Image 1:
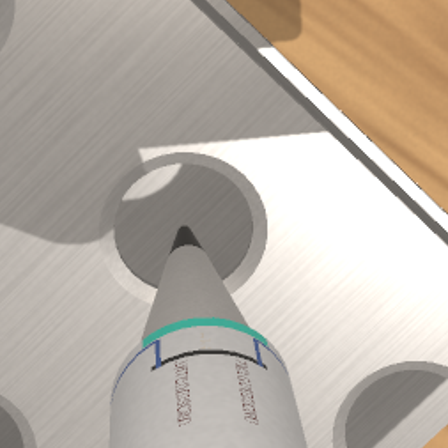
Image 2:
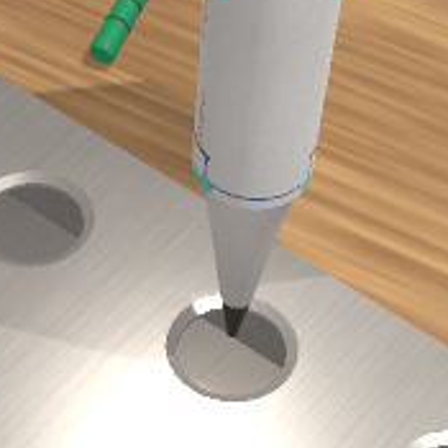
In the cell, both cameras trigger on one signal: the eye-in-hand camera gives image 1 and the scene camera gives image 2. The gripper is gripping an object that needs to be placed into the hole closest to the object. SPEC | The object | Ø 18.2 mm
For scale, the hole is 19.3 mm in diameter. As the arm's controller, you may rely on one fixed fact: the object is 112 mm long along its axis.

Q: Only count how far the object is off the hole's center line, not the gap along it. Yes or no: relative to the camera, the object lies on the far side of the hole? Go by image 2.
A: Yes
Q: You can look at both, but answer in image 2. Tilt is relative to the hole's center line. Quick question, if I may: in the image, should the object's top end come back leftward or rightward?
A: It should come back 1.6° leftward.
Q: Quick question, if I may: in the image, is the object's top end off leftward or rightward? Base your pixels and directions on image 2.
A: It is off 1.6° rightward.
